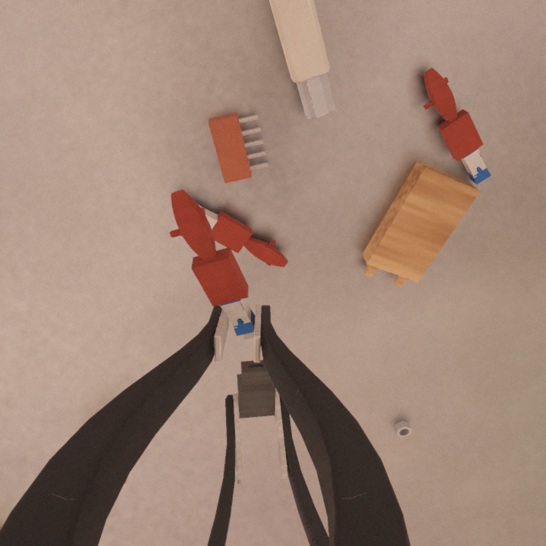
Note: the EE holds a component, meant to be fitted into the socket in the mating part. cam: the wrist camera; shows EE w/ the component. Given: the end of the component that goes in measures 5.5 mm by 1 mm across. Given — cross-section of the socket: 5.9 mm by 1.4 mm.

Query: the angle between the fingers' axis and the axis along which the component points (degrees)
65 degrees
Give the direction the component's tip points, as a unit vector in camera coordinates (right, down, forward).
[0.30, 0.72, 0.62]
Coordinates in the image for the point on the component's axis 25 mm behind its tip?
[225, 286]
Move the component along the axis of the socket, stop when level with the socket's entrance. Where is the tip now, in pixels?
[252, 365]
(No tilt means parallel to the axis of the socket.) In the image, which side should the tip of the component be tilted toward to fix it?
Left
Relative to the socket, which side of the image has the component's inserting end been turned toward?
Right
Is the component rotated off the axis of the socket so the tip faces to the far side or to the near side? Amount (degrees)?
far side, 8 degrees
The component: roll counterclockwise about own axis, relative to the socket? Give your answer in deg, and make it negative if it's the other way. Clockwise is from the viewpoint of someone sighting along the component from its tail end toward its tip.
-6
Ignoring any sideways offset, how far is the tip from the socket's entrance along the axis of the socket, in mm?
13.7 mm
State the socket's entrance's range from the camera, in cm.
17.3 cm
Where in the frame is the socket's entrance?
[255, 365]
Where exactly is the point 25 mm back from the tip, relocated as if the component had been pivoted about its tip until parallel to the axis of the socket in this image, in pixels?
[251, 277]
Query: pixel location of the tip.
[252, 336]
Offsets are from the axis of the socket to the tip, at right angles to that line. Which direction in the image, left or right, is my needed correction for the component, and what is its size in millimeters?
Right, 1.3 mm
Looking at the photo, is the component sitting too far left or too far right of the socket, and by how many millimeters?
Too far left, 1.3 mm
